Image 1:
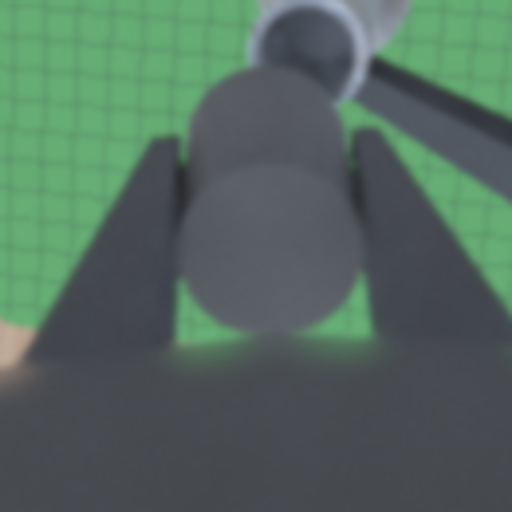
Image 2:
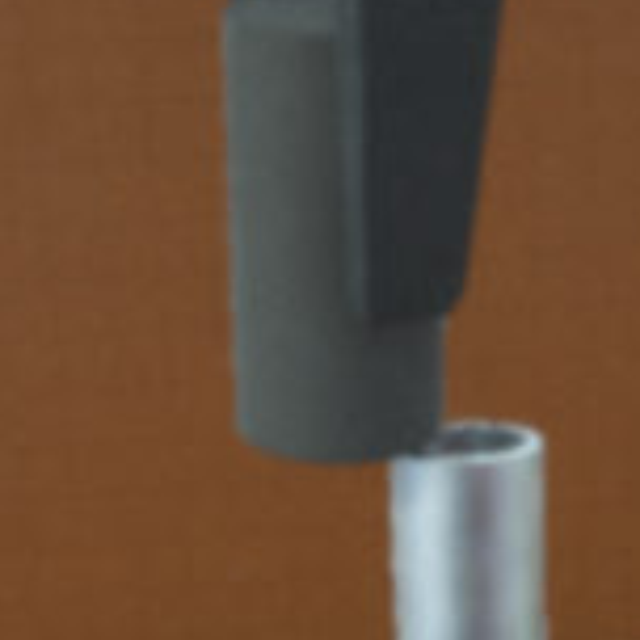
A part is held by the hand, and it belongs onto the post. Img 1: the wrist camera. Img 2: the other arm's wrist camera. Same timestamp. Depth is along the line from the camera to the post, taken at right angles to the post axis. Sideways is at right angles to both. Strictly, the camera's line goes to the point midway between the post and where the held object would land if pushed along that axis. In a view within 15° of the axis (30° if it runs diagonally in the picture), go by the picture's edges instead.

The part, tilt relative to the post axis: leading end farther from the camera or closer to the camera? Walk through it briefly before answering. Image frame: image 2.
If it were straight, the part would be seen about 77° from end-on
It's seen about 70° from end-on
Its back end leans 77 - 70 = 7° closer to the camera, so its leading end points farther from the camera
Final answer: farther
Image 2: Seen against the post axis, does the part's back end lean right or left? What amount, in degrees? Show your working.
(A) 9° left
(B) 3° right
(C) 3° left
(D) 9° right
Leading end at (340, 428)
20 mm back along its center line: (338, 150)
If it were straight, that would be at (324, 143)
The difference has a component of 14.4 px right
At about 14.41 px/mm, that's 14.4 / 14.41 = 1.0 mm
Its back end leans asin(1.0 / 20) = 3° that way, so its leading end points left
Final answer: B
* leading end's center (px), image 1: (265, 141)
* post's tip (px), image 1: (307, 53)
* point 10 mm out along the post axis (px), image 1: (296, 83)
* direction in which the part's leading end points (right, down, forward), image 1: [0.00, -0.36, 0.93]
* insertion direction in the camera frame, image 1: [0.14, -0.35, 0.93]
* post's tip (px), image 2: (465, 440)
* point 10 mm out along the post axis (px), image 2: (461, 303)
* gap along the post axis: 1.1 mm
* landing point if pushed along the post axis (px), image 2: (340, 443)
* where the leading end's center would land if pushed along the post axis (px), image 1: (267, 138)
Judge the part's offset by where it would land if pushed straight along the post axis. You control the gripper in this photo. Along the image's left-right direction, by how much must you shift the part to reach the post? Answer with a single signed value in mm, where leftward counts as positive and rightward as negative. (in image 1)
-0.6 mm
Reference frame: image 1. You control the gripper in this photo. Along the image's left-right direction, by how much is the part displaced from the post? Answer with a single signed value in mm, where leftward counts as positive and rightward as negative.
+0.6 mm
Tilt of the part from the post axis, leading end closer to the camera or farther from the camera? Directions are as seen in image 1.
farther
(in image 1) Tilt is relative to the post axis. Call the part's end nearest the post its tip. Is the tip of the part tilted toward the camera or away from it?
away
